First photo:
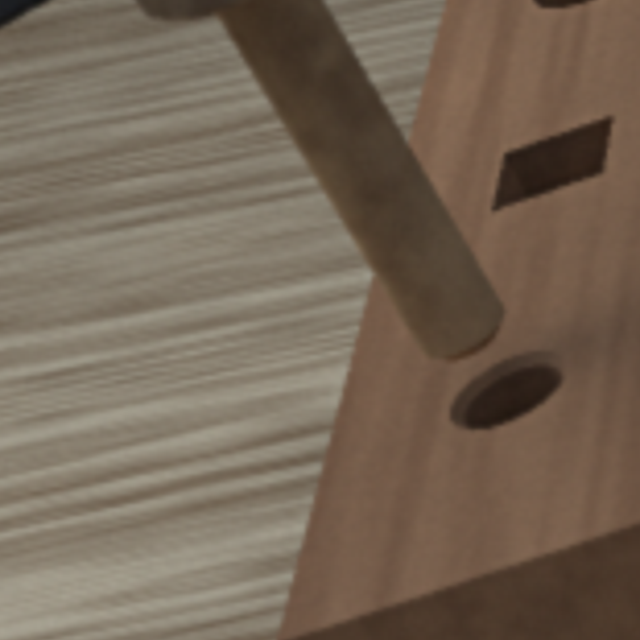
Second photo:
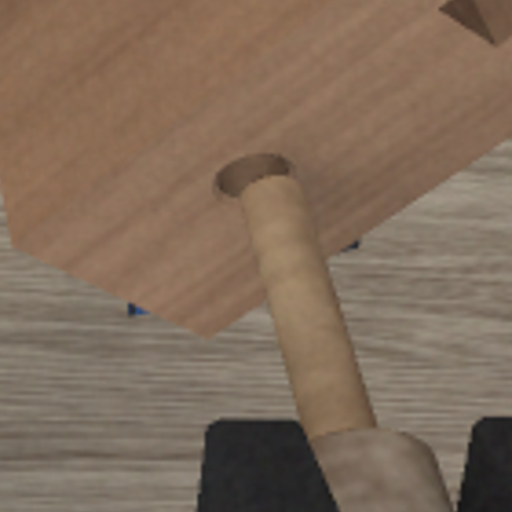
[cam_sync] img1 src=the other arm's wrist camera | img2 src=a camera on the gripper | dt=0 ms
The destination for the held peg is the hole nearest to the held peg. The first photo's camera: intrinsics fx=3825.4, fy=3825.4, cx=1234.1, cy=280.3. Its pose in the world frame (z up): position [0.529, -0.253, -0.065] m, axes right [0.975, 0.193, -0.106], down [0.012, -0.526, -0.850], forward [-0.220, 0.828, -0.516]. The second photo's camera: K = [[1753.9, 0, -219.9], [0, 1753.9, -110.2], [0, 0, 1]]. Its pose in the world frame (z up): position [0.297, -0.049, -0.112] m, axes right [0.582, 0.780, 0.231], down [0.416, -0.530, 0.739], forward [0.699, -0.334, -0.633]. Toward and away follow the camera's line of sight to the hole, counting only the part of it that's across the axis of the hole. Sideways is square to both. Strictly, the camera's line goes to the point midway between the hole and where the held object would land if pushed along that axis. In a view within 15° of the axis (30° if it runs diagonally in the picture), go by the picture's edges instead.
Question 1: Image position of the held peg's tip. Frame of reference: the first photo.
(469, 341)
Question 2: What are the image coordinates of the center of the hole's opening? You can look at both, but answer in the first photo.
(508, 390)
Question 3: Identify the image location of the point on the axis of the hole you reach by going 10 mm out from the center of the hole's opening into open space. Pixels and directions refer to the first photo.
(432, 251)
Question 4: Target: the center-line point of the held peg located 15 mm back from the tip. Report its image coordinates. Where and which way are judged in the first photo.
(345, 133)
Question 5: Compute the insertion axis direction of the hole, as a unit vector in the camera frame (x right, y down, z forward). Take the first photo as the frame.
[0.33, 0.80, 0.50]
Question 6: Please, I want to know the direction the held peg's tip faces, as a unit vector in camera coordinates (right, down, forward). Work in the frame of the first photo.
[0.36, 0.78, 0.51]
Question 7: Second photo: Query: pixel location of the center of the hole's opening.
(254, 181)
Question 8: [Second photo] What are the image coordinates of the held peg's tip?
(269, 188)
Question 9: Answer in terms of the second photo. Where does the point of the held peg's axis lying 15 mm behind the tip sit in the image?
(312, 336)
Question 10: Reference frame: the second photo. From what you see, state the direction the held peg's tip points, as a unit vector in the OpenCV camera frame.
[-0.02, -0.65, 0.76]
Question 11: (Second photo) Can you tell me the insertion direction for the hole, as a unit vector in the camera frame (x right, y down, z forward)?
[-0.05, -0.66, 0.75]
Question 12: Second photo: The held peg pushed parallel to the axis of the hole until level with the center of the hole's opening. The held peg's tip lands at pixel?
(260, 163)
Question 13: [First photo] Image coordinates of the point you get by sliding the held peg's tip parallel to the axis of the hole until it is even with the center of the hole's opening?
(490, 378)
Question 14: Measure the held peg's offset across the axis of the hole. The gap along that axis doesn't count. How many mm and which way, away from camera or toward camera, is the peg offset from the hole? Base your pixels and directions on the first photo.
2.4 mm away from the camera.
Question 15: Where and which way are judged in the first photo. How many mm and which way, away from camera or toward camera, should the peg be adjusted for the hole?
2.4 mm toward the camera.
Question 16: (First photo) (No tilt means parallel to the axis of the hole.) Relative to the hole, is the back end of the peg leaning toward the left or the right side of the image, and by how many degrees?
Toward the left side, 2 degrees
